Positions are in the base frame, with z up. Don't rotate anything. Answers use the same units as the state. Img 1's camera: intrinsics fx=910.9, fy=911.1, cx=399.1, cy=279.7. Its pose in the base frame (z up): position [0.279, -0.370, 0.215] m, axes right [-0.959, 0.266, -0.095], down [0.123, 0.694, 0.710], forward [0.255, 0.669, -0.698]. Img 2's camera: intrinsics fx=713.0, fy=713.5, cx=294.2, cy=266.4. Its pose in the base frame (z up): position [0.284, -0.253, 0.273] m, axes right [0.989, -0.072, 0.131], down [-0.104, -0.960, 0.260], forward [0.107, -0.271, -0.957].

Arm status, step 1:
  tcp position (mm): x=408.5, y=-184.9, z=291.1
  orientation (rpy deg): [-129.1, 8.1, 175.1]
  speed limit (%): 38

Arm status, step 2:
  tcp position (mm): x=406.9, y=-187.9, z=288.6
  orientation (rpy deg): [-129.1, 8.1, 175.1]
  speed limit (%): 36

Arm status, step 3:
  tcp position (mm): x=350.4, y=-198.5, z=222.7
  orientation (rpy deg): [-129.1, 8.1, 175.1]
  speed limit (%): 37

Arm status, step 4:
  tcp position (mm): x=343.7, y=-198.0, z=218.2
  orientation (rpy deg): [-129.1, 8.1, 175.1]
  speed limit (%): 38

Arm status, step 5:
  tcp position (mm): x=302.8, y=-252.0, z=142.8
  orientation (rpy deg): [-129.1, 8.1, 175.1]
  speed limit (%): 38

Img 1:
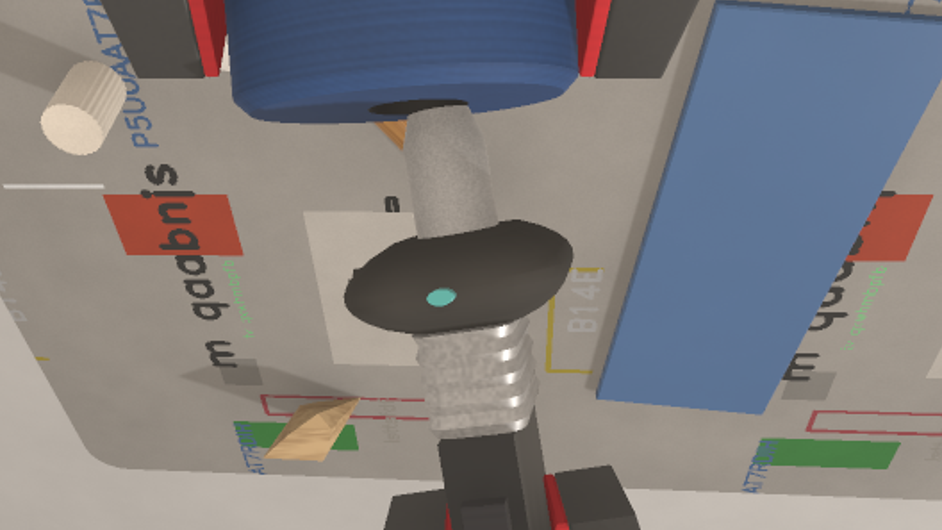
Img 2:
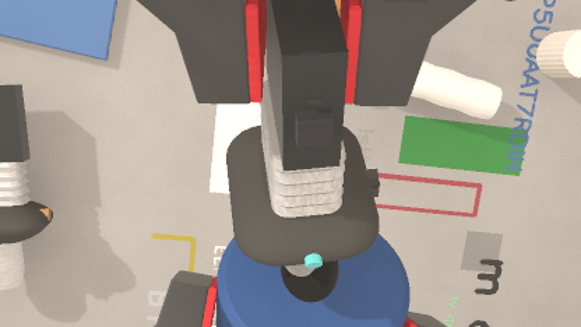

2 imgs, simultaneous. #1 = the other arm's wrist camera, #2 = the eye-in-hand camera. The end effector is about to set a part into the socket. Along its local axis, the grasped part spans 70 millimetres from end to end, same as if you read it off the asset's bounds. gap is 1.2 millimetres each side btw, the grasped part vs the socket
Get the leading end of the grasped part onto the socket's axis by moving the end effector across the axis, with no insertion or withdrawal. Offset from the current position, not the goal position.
x=2.1, y=-2.3, z=2.6
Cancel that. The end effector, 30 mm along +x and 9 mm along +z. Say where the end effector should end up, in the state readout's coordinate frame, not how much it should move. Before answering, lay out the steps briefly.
Now at x=302.8, y=-252.0, z=142.8
Move by x=30.0, y=0.0, z=9.0
x: 302.8 + 30.0 = 332.8
y: -252.0 + 0.0 = -252.0
z: 142.8 + 9.0 = 151.8
So: x=332.8, y=-252.0, z=151.8
